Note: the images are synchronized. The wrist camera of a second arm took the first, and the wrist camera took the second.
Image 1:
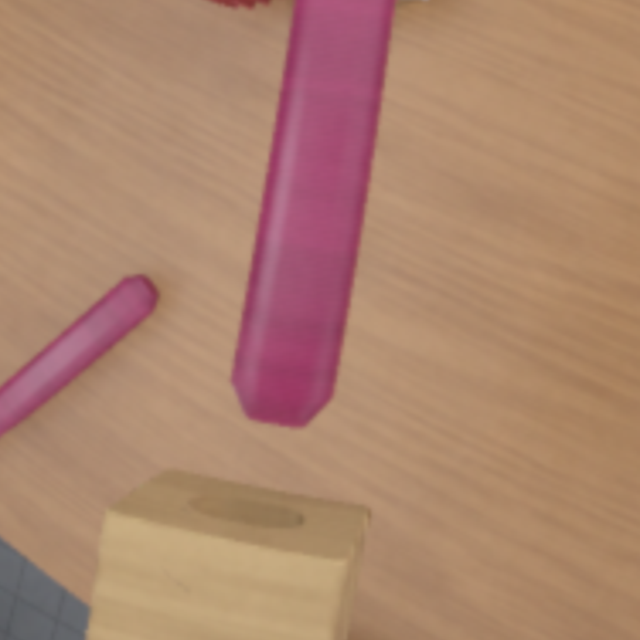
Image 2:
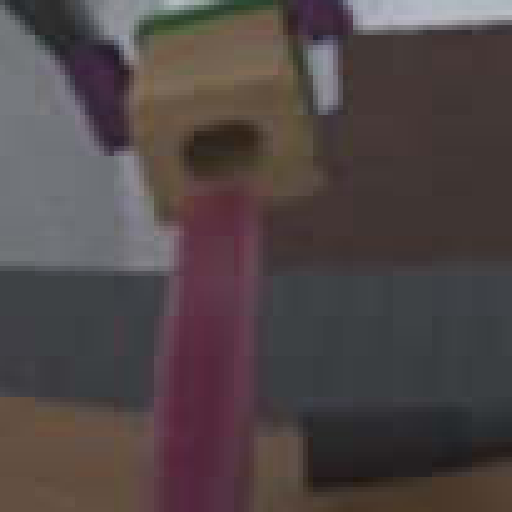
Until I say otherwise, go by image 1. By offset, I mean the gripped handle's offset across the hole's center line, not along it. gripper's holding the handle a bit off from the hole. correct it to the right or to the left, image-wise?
to the left
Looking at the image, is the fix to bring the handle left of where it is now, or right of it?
The fix is to bring it left.
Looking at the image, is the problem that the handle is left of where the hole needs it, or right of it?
It's right of it.
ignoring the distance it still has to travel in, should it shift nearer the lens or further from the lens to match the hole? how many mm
nearer the lens, 3.5 mm
